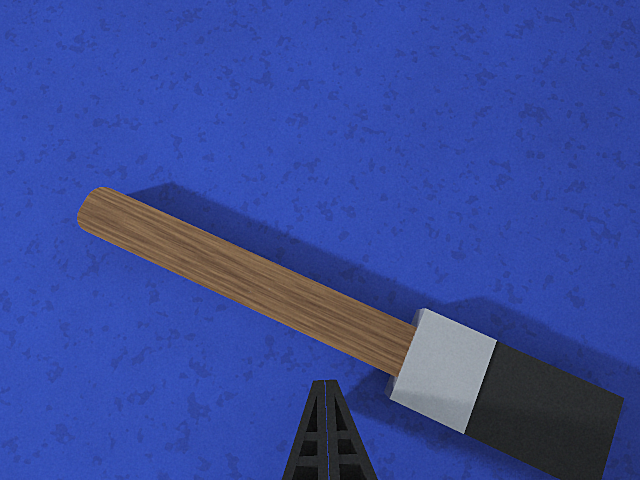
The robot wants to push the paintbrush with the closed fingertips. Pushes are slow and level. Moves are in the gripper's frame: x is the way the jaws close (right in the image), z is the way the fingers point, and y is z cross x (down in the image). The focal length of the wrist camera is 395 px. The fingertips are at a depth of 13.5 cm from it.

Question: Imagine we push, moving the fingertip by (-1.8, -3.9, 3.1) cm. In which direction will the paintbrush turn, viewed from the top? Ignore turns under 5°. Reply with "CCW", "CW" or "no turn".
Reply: CW

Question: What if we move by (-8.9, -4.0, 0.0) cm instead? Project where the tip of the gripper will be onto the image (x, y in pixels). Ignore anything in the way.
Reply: (19, 311)
